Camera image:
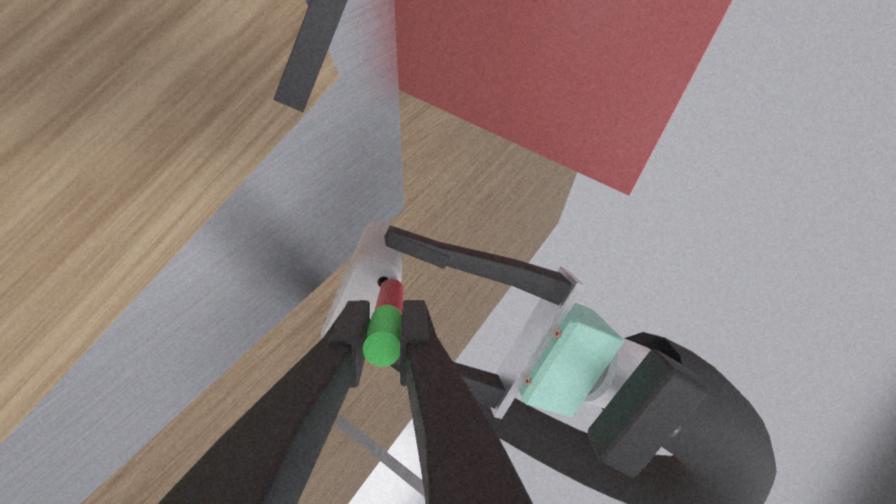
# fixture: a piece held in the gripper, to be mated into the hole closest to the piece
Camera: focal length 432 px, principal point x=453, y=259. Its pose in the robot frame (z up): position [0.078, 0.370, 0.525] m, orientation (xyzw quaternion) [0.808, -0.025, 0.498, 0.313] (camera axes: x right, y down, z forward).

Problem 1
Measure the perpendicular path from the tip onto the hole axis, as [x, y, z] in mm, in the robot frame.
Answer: [-2.5, -1.3, -3.2]
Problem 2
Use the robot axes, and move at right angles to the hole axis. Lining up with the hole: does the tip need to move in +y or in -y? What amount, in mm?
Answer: -y, 1 mm
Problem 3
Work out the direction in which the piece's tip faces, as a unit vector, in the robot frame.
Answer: [0.79, -0.38, -0.48]
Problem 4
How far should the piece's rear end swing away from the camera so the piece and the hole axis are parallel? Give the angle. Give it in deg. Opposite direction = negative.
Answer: +7
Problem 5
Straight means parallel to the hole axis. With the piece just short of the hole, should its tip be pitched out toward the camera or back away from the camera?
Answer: Out toward the camera
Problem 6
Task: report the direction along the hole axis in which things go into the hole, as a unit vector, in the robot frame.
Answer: [0.81, -0.26, -0.53]
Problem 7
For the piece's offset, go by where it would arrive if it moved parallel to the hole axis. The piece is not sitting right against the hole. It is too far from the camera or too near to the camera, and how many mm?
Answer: Too near to the camera, by 1 mm.
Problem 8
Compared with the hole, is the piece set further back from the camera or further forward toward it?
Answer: Further forward
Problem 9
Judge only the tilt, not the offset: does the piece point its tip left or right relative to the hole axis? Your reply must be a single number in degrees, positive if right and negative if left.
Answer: +1
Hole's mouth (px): x=383, y=282
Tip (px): x=393, y=281
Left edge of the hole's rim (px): x=377, y=281
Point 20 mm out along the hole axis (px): x=380, y=301
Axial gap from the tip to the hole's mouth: 0 mm
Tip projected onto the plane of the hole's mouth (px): x=393, y=281
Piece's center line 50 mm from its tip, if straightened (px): x=387, y=338
